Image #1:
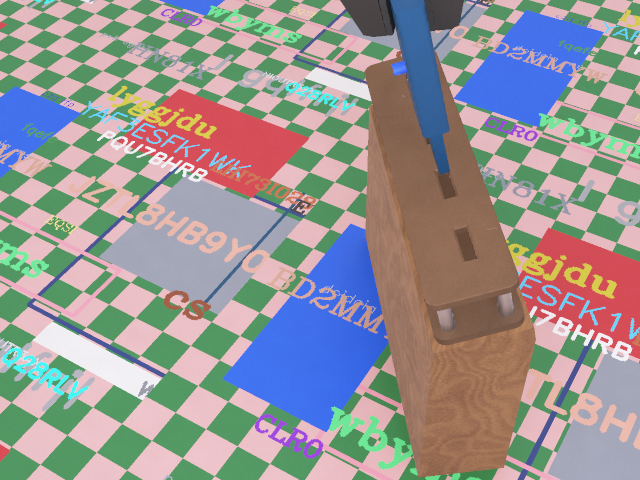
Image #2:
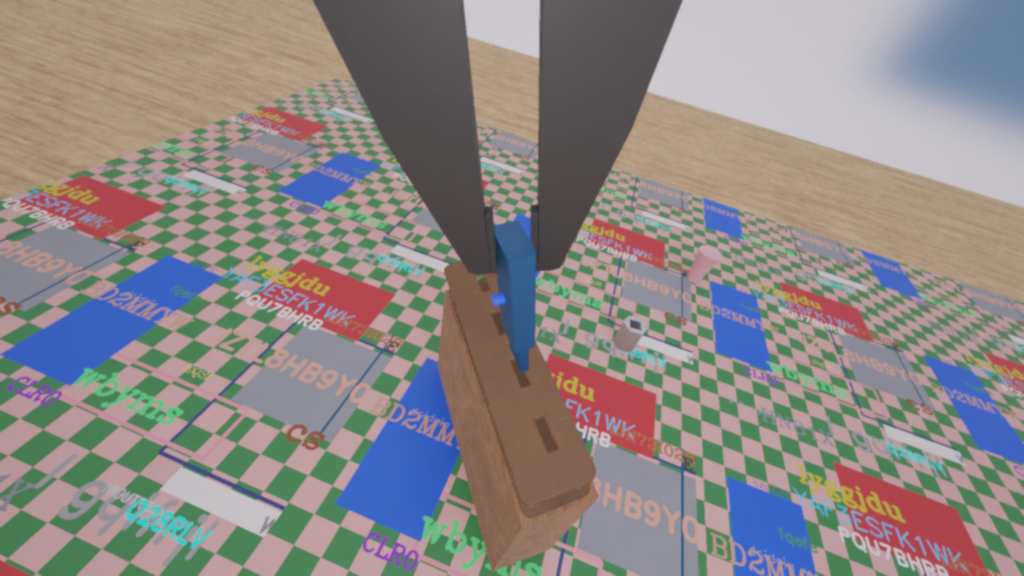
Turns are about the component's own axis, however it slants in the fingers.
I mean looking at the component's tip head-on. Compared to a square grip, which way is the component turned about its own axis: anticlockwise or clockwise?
Clockwise

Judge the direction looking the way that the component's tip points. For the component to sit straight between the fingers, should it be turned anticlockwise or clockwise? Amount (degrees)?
Clockwise, 18°

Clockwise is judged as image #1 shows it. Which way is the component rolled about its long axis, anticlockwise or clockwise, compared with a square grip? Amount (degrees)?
Anticlockwise, 18°
